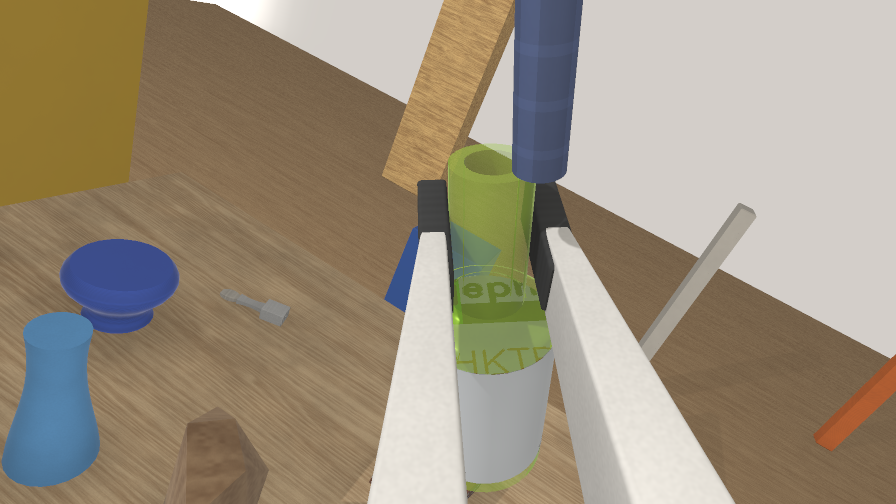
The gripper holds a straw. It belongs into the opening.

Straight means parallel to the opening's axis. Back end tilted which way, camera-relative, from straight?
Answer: Toward the camera.

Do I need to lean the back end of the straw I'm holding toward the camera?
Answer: No.

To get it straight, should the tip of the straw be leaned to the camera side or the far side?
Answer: Lean it 4.0° to the camera side.

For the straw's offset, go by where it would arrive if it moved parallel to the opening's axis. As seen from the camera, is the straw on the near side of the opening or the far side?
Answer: near

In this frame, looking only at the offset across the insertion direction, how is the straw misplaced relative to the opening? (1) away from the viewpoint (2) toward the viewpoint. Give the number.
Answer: 2

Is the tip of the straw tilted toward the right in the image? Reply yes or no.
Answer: yes

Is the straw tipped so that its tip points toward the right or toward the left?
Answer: Its tip points toward the right.

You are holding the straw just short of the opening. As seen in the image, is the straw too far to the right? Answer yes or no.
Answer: Yes
